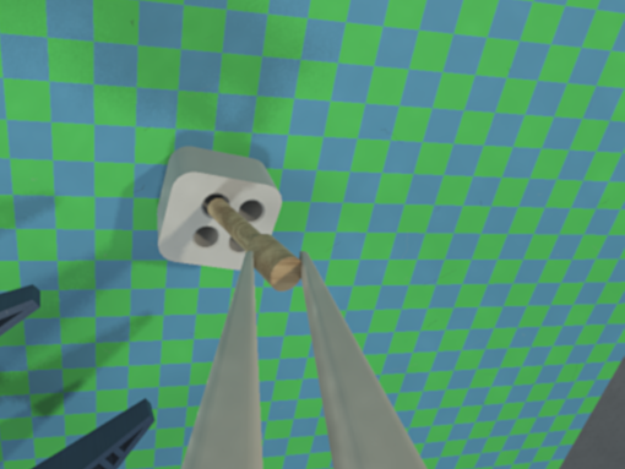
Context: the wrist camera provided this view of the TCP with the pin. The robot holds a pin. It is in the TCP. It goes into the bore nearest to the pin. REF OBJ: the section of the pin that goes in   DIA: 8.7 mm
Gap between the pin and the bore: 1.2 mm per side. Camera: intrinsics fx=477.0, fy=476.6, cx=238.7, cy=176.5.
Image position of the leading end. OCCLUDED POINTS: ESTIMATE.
(216, 206)
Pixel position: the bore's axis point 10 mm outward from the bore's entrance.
(218, 217)
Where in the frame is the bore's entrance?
(215, 206)
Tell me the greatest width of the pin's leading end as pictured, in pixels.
15
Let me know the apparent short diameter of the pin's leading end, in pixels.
13
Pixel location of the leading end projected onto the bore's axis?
(216, 208)
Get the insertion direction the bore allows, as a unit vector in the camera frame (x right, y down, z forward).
[-0.17, -0.42, 0.89]
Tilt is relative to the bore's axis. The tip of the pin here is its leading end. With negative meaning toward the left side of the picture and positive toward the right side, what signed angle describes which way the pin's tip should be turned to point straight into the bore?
+16°
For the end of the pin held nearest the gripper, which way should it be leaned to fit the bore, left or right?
left
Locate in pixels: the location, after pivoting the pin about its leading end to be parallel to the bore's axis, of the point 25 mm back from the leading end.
(224, 237)
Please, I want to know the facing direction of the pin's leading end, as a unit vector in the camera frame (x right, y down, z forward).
[-0.43, -0.32, 0.84]
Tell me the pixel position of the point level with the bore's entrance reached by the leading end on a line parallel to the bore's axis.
(215, 204)
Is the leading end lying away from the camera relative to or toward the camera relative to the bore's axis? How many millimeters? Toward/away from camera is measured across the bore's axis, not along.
1 mm toward
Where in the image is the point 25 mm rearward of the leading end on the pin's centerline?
(241, 231)
